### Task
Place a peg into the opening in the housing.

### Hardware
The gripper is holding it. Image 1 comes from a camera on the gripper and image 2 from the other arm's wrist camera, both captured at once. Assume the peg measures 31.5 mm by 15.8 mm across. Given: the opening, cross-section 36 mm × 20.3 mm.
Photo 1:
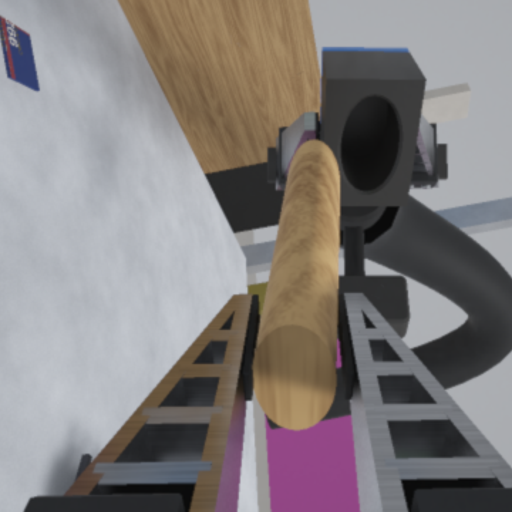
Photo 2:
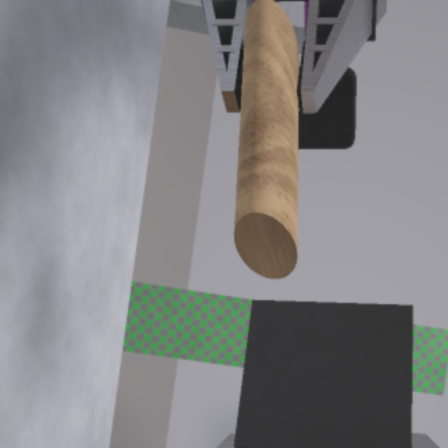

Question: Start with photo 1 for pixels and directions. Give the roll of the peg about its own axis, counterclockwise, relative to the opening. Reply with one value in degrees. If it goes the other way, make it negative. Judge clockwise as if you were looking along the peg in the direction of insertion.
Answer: 0.0
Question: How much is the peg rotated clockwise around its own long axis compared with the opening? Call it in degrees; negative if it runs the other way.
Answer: 0.0
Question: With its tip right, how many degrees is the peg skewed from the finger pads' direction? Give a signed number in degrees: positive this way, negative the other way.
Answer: 4.5
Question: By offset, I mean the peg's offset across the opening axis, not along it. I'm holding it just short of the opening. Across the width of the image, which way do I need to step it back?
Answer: To the right.
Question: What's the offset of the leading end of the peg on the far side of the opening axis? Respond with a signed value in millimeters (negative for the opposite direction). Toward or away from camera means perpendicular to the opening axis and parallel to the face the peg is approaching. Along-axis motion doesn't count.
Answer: -3.8
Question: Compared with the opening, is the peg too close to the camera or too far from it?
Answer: Too close
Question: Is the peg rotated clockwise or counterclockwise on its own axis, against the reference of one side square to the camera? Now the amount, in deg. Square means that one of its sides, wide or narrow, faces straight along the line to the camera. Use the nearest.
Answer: Counterclockwise, 4.0°
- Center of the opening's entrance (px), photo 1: (370, 147)
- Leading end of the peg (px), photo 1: (313, 187)
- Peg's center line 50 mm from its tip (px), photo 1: (301, 305)
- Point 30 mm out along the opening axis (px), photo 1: (382, 193)
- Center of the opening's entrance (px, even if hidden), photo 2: (336, 346)
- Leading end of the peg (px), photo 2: (266, 249)
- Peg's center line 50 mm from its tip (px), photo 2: (271, 103)
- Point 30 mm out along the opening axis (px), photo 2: (343, 240)
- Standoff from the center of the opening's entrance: 26.5 mm
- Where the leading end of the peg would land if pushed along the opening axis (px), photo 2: (255, 342)
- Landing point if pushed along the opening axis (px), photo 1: (311, 147)
